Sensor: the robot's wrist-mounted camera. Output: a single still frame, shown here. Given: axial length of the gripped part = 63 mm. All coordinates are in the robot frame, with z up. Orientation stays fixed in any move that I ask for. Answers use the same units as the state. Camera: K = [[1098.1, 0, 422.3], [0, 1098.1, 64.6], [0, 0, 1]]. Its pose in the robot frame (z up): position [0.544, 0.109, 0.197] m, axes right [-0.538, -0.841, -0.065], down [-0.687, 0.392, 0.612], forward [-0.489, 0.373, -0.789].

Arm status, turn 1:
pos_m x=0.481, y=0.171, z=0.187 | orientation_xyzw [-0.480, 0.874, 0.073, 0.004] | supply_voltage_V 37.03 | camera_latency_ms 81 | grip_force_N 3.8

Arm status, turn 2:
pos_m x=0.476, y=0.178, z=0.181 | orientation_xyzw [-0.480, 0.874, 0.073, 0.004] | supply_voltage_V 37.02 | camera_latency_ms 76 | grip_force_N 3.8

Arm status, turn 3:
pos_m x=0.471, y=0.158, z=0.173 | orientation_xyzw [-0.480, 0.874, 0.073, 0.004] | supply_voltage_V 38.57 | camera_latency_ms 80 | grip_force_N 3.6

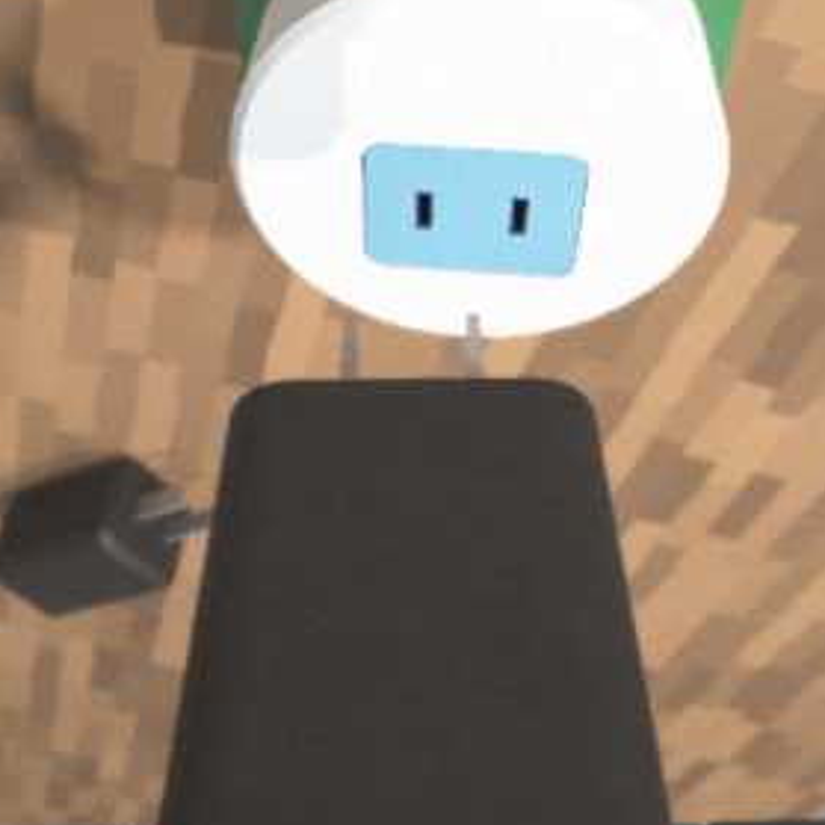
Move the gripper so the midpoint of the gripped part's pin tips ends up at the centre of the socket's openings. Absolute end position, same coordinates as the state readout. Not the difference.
x=0.458, y=0.160, z=0.143
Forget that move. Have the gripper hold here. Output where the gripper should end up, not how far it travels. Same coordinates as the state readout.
x=0.471, y=0.158, z=0.173
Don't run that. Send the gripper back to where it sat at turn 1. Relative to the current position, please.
x=0.010, y=0.013, z=0.014
